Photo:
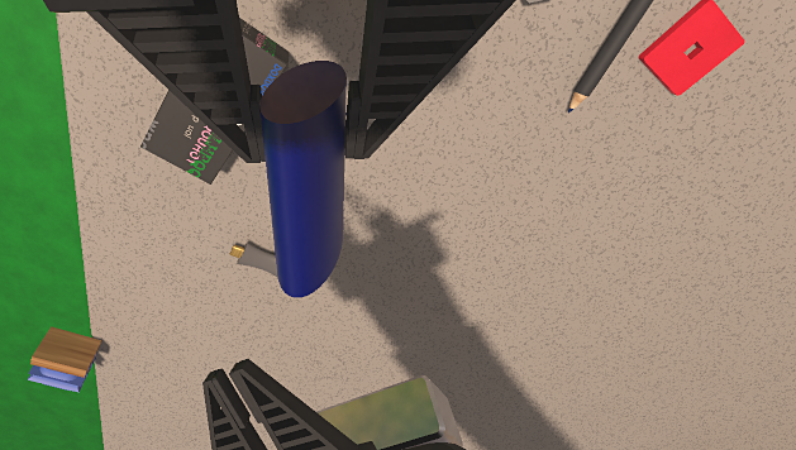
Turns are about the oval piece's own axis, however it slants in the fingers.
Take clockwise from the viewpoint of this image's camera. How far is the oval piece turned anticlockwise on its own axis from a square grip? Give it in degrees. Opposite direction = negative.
-14
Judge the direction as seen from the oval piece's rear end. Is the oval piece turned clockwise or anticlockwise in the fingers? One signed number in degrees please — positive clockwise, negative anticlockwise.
+14
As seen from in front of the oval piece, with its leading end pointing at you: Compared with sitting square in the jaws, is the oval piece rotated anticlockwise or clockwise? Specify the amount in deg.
Anticlockwise, 14 deg
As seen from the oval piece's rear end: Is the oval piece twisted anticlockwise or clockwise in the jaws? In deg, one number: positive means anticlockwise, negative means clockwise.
-14
